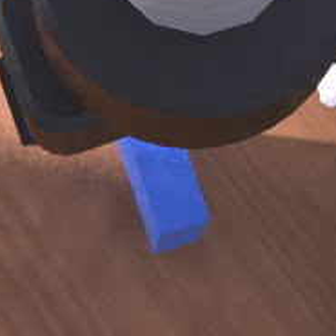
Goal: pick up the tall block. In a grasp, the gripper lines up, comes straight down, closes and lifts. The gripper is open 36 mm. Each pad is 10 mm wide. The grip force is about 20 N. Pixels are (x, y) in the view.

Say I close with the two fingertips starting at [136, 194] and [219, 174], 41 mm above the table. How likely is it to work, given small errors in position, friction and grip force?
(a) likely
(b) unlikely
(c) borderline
c
